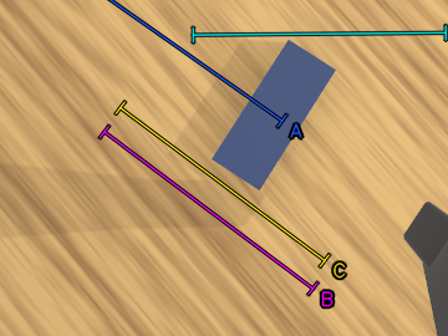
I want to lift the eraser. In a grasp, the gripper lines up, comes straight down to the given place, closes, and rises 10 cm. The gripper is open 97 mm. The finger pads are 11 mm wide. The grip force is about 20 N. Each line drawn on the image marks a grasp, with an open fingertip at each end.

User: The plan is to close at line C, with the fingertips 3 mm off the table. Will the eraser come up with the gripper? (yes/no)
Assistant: no
